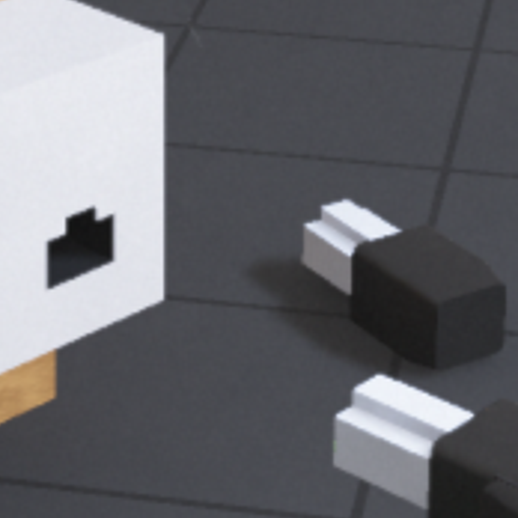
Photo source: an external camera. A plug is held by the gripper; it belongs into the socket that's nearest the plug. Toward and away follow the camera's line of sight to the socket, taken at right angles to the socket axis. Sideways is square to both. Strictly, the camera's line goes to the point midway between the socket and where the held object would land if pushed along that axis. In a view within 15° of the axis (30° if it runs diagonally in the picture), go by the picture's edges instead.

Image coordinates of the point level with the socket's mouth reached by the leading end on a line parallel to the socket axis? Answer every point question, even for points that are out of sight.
(117, 300)

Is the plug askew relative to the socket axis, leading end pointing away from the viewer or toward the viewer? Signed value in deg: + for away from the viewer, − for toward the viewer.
-2

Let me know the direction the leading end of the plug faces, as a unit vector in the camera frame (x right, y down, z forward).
[-0.73, -0.21, 0.65]

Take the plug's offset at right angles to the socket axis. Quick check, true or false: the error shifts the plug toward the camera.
False

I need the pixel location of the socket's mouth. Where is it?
(80, 251)

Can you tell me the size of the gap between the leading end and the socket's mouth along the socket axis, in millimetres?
43.1

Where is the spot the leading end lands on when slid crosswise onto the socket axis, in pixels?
(329, 370)

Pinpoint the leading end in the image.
(363, 421)

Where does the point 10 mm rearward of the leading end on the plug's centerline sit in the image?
(430, 452)

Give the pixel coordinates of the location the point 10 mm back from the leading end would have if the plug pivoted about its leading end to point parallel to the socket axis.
(427, 453)
